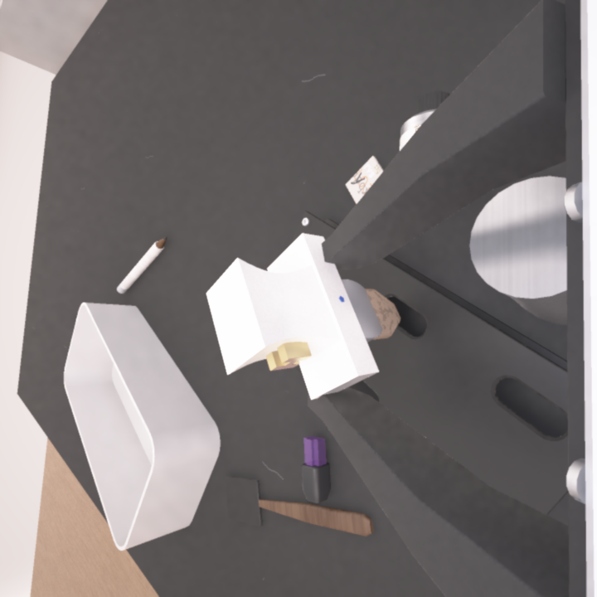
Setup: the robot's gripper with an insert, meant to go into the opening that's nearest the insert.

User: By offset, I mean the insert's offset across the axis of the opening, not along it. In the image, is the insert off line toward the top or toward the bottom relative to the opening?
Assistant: Toward the top
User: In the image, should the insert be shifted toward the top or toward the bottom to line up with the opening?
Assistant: Toward the bottom
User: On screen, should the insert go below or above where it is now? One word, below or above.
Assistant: below
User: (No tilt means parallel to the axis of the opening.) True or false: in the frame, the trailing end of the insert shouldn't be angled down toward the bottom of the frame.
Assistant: True
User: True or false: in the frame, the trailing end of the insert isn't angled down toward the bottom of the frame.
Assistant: False
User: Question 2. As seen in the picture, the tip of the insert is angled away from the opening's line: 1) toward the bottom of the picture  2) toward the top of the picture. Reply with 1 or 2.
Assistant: 2
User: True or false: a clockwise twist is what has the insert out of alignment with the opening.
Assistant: True
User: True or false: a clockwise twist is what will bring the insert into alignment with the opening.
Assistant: False
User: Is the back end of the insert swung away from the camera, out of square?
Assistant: Yes
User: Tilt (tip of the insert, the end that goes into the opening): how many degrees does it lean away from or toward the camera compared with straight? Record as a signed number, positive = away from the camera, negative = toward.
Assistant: -3°
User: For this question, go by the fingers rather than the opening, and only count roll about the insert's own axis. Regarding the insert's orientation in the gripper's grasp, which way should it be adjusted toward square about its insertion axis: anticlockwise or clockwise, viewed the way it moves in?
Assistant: Clockwise
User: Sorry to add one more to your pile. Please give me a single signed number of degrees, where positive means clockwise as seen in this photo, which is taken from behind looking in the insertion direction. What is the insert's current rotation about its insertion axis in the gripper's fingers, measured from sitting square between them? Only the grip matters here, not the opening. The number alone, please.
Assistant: -27
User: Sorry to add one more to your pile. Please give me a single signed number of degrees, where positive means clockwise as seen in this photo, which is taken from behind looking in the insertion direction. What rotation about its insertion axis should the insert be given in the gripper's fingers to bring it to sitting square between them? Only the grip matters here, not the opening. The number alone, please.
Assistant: 27
